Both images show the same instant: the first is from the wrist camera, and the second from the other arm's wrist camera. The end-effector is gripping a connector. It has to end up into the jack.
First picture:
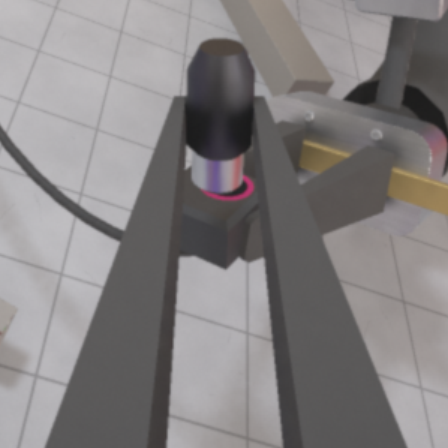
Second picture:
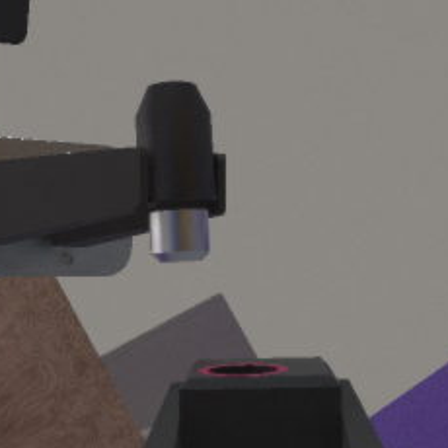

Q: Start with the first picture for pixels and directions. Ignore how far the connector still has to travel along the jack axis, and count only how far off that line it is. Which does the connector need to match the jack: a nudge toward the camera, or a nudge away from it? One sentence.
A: It needs a nudge away from the camera.
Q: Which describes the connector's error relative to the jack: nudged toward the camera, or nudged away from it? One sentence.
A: It's nudged toward the camera.
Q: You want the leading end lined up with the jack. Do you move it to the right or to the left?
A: right
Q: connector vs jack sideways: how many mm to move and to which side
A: 3.0 mm, right
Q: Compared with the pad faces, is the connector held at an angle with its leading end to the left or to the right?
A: left
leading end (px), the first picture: [216, 183]
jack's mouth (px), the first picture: [226, 185]
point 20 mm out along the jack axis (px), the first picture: [228, 131]
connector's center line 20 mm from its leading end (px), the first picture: [219, 121]
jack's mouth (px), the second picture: [243, 369]
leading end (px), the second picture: [181, 261]
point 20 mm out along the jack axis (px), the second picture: [240, 271]
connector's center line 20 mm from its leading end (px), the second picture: [176, 178]
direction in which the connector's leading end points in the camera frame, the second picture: [0.05, 1.00, -0.02]
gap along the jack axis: 21.7 mm
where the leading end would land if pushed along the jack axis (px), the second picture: [183, 352]
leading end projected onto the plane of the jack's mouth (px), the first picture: [214, 249]
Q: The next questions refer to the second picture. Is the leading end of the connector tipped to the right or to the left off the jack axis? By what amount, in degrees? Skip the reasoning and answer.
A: 1° right
